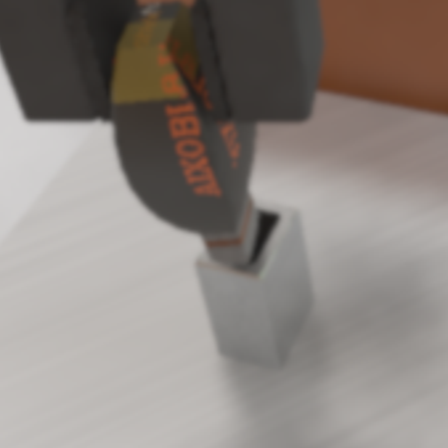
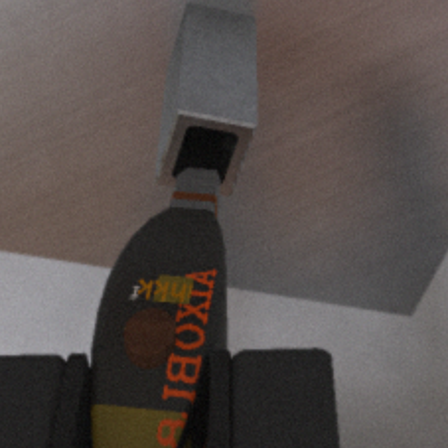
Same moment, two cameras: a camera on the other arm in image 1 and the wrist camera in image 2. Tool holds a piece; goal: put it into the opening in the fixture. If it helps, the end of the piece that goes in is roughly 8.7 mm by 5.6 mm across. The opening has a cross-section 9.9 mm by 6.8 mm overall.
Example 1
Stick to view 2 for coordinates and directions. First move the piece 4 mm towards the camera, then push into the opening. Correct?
Not yet. Swing the piece's rear end 7.2 degrees right, pivoting on its tip. Twist it 15.3 degrees clockwise, as seen from its rear end. Then make that move, and push it straight in.
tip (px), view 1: [239, 247]
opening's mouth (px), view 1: [247, 234]
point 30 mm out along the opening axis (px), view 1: [215, 85]
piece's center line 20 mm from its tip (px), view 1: [199, 148]
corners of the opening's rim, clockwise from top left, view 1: [241, 205], [282, 214], [254, 265], [212, 255]
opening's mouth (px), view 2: [204, 156]
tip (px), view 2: [202, 186]
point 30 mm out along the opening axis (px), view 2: [193, 372]
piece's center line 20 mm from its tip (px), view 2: [173, 318]
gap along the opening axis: 2 mm
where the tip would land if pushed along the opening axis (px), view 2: [202, 176]
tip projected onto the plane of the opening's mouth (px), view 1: [240, 254]
